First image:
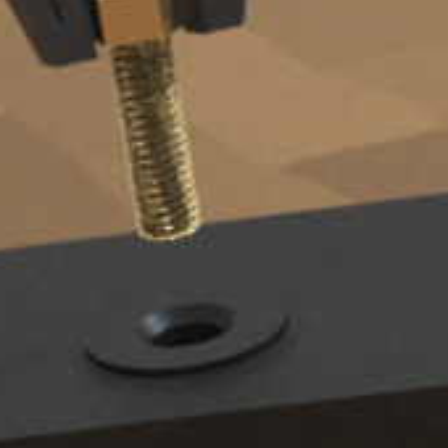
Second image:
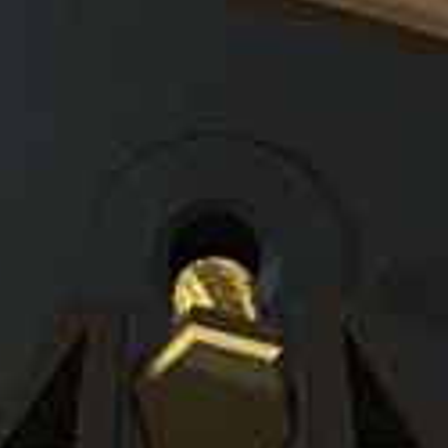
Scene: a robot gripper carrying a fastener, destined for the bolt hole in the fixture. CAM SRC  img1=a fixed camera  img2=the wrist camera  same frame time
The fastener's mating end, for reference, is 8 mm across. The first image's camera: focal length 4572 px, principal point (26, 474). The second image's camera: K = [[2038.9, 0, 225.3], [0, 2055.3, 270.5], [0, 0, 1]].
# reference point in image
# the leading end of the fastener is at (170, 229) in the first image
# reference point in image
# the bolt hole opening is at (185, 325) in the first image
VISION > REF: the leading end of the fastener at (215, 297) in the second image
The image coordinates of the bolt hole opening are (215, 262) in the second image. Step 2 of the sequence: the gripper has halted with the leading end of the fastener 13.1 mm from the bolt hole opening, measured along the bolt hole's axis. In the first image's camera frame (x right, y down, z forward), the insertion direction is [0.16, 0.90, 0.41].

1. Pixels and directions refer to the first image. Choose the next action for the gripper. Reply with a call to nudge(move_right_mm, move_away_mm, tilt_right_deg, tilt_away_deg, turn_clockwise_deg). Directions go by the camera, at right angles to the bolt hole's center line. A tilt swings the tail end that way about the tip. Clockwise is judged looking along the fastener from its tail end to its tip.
nudge(0.0, 0.0, 0, 0, 0)
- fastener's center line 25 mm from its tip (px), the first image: (139, 42)
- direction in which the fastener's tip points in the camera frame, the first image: [0.16, 0.90, 0.41]
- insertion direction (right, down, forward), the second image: [0.00, -0.25, 0.97]
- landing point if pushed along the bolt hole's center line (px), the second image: (215, 262)
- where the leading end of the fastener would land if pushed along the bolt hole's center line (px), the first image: (185, 325)
